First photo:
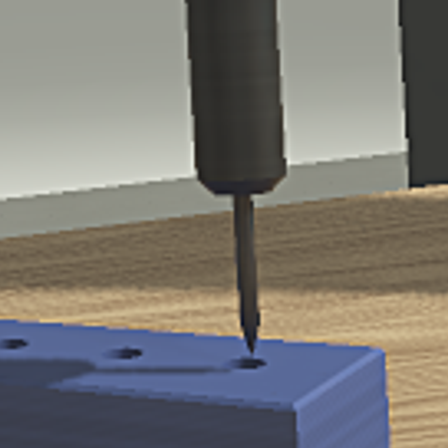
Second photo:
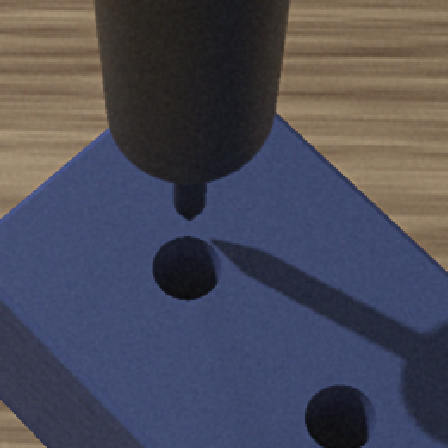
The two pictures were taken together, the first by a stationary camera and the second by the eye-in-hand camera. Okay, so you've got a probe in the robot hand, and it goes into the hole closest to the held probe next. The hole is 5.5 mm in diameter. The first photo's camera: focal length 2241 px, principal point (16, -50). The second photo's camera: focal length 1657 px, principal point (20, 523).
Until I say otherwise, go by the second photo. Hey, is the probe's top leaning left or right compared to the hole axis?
Left

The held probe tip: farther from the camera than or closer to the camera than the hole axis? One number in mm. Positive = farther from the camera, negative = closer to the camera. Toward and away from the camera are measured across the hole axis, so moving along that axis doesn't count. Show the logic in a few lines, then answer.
The second photo: tip at (189, 219), hole at (186, 268)
The first photo: tip at (251, 353), hole at (244, 363)
Let g be the gap along the axis, d the offset away from the second photo's camera, and s the offset to the right in the second photo
s ≈ -0.2 mm
In the second photo it looks 3.8 mm out along the axis: 0.4 g + 0.91 d = 3.8
In the first photo it looks 1.2 mm out along the axis: 0.97 g - 0.25 d - 0.07 s = 1.2
Solving: g = 2.1 mm, d = 3.3 mm
Final answer: 3.3

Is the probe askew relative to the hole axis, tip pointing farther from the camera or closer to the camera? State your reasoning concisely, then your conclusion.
If it were straight, the probe would be seen about 25° from end-on
It's seen about 20° from end-on
Its top leans 25 - 20 = 5° closer to the camera, so its tip points farther from the camera
Final answer: Farther
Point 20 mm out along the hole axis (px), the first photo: (233, 204)
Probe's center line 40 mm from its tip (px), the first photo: (232, 26)
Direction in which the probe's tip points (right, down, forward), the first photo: [0.06, 1.00, -0.03]
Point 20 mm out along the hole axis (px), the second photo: (199, 147)
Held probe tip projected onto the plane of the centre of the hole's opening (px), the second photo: (188, 230)
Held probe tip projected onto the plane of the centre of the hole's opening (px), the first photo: (252, 370)

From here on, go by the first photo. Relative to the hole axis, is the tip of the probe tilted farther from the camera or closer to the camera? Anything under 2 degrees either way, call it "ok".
Closer
